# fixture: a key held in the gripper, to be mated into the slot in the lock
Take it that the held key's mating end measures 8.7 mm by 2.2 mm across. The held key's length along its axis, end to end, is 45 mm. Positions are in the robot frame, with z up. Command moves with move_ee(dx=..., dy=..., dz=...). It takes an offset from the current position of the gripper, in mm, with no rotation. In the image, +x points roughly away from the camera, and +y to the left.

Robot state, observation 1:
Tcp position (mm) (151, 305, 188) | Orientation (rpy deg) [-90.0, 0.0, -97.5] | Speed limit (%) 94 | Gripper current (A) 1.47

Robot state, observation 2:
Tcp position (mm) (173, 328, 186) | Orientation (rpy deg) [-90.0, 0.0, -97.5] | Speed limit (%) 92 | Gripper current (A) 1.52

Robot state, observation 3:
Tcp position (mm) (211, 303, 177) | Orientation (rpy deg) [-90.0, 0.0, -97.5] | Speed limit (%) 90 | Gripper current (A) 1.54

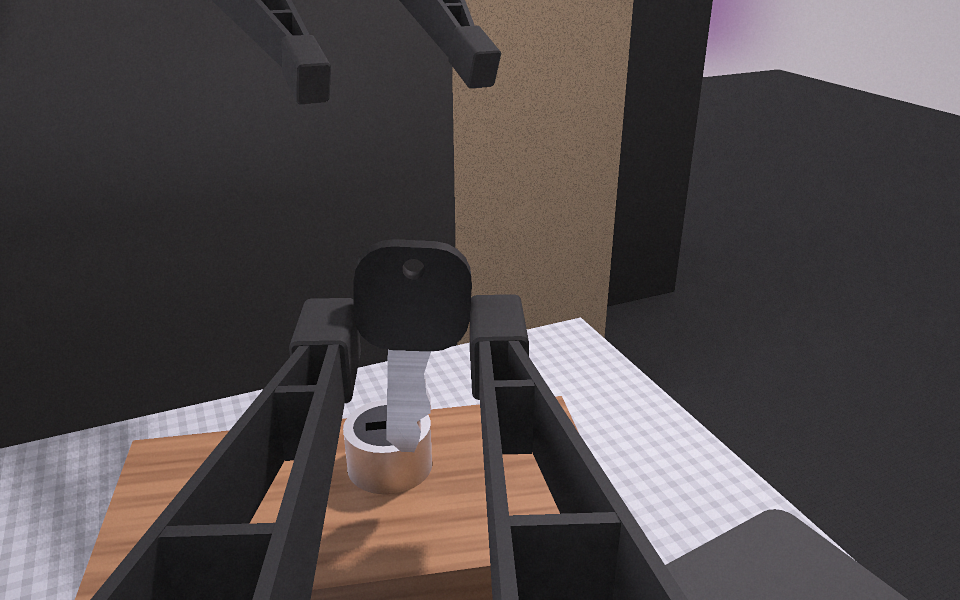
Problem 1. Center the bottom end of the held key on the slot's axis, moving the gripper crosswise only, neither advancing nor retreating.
move_ee(dx=12, dy=4, dz=0)
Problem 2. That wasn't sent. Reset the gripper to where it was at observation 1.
move_ee(dx=-60, dy=2, dz=11)
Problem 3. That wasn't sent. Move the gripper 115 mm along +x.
move_ee(dx=115, dy=0, dz=0)
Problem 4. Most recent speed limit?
90%
